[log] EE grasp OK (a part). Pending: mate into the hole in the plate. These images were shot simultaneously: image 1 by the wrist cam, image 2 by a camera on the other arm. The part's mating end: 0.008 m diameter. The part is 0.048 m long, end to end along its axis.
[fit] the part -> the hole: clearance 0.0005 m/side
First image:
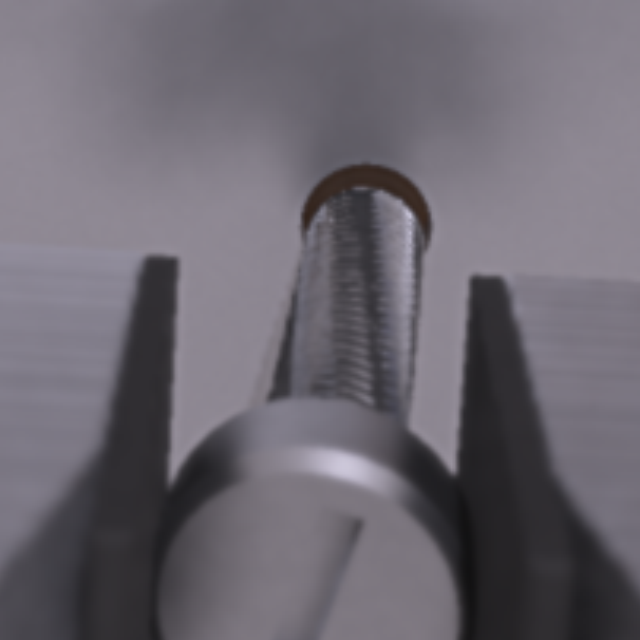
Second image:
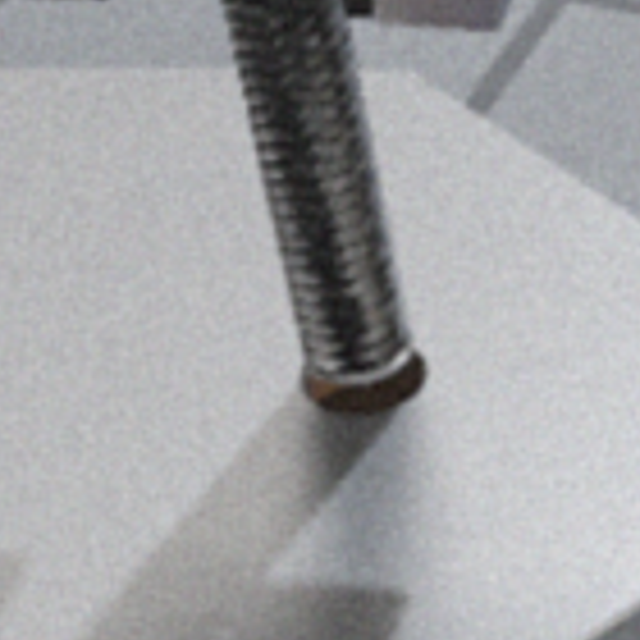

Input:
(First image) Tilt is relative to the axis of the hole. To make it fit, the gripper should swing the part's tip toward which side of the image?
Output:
Left
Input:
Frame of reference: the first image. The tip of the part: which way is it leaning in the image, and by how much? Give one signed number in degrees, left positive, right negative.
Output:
-5°
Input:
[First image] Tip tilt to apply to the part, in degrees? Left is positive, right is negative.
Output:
+5°
